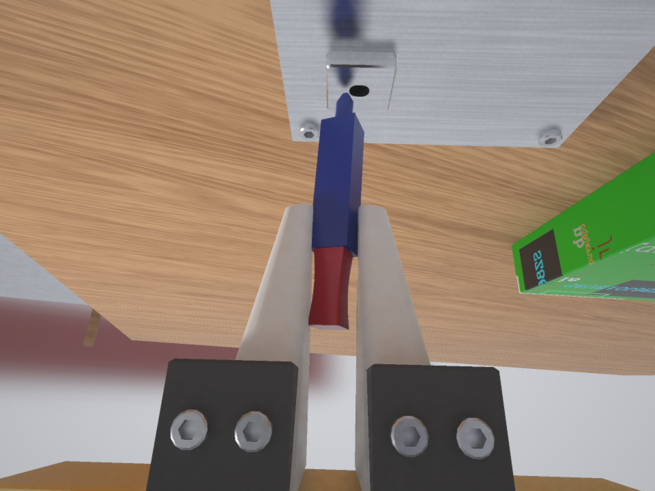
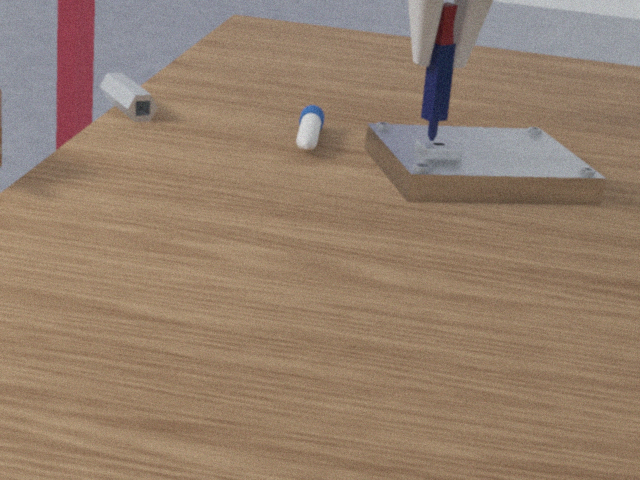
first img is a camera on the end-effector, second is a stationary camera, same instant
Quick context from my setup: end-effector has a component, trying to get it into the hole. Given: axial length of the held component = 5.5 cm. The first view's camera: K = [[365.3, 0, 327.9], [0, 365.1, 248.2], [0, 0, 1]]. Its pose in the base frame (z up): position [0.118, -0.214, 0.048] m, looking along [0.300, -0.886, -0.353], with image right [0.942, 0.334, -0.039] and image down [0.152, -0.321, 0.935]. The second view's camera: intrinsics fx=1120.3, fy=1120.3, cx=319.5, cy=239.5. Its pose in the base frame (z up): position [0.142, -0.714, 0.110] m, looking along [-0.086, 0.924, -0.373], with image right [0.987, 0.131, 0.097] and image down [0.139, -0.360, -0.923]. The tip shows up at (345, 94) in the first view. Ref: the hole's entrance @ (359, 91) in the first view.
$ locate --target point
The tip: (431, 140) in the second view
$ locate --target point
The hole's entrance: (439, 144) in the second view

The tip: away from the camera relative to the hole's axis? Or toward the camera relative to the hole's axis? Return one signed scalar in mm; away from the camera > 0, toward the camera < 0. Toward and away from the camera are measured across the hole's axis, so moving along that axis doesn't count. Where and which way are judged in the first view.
0
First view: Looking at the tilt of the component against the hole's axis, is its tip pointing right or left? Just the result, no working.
Right
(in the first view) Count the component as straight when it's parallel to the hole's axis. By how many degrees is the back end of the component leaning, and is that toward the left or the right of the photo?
2°, toward the left.
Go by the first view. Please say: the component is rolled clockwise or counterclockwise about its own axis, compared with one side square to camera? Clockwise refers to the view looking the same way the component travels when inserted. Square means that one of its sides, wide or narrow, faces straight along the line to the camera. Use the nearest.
Counterclockwise
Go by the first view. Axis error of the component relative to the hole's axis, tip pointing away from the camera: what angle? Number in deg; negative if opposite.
-1
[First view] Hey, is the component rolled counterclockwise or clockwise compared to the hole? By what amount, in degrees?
Counterclockwise, 22°
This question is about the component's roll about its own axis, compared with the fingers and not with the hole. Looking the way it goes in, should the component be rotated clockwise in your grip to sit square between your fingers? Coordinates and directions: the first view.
Yes
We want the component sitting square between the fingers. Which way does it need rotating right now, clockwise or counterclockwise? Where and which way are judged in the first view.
It needs rotating clockwise, by 22°.
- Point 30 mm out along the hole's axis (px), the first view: (358, 202)
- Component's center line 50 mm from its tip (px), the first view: (330, 302)
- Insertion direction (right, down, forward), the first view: [0.04, -0.93, 0.35]
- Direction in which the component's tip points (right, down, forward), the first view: [0.07, -0.94, 0.33]
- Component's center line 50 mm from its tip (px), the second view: (445, 16)
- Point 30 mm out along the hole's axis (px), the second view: (449, 71)
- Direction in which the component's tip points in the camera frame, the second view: [-0.07, 0.91, 0.40]
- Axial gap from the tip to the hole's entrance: 1 mm
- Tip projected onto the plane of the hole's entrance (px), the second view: (431, 143)
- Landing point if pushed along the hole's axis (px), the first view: (345, 90)
